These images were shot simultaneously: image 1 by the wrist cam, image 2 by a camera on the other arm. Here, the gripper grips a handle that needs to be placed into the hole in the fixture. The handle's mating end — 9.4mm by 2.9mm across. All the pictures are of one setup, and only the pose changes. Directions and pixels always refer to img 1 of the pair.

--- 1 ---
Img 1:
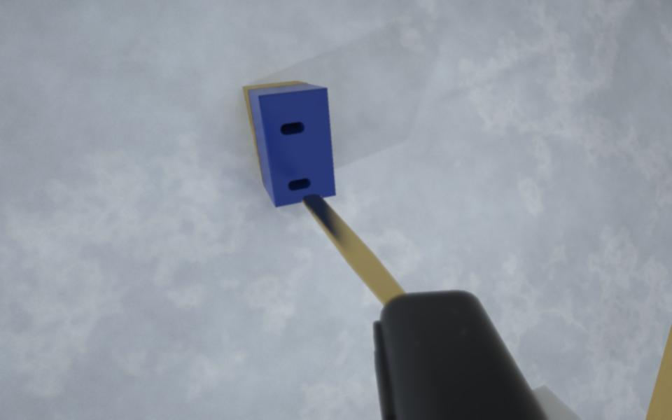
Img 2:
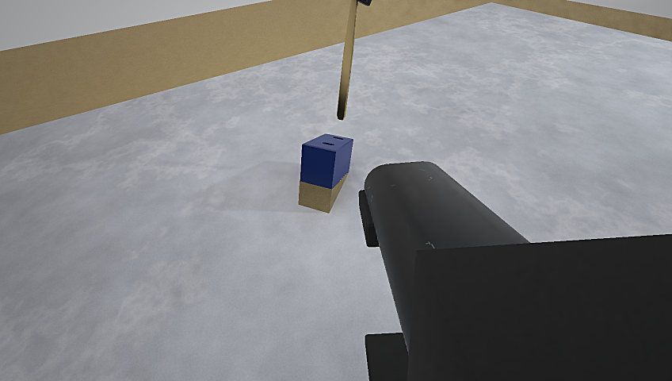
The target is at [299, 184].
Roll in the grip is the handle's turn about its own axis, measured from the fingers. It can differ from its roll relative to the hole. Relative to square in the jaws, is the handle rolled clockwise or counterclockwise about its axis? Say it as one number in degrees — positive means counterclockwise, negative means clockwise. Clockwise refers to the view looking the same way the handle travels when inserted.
0
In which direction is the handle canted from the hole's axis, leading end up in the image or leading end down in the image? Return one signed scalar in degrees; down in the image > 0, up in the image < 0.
0
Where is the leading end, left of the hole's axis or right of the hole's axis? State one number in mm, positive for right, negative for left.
0.0
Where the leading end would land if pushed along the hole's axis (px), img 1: [299, 184]
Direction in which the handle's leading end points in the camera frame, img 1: [-0.33, -0.36, 0.87]

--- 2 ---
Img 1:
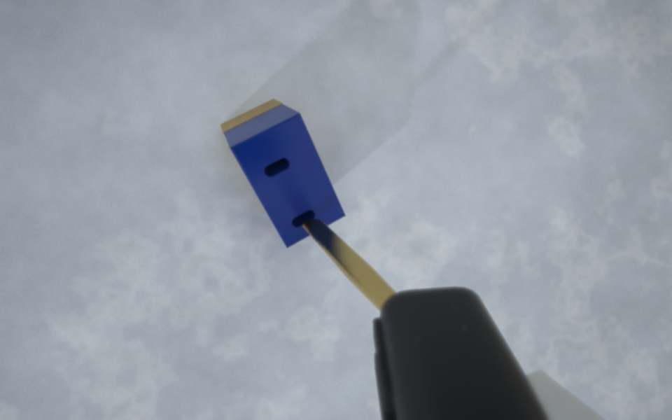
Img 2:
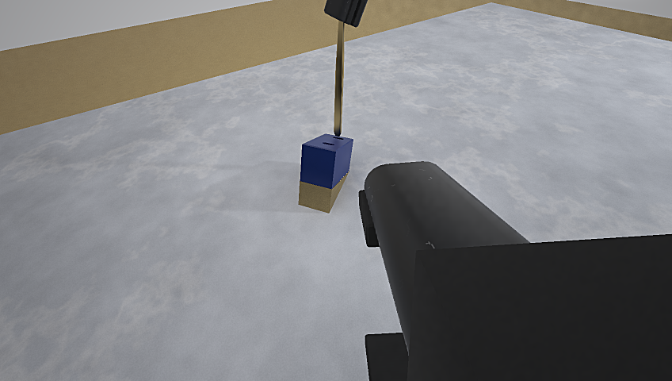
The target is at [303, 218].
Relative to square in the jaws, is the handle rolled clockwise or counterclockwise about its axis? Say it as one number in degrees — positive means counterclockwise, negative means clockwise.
0
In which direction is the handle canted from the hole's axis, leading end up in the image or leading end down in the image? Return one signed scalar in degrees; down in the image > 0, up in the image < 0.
6
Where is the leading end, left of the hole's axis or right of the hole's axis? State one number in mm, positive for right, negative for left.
2.7
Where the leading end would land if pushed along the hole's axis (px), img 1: [309, 220]
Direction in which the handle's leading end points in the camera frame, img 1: [-0.33, -0.25, 0.91]

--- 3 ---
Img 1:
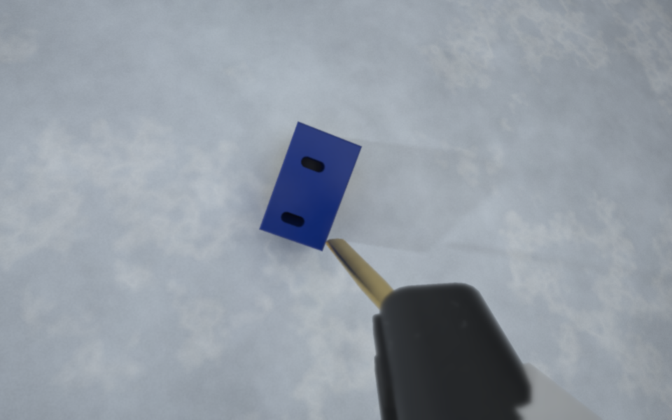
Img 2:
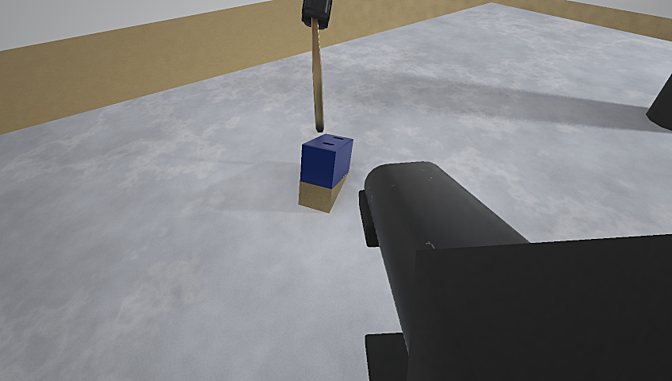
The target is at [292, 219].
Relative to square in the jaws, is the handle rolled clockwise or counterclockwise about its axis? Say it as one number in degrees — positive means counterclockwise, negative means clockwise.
-5
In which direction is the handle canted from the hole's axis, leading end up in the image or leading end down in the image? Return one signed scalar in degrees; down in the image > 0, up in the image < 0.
-3
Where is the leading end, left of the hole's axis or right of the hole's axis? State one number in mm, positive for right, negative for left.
19.9
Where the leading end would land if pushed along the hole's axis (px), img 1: [333, 239]
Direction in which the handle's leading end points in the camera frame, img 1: [-0.22, -0.17, 0.96]
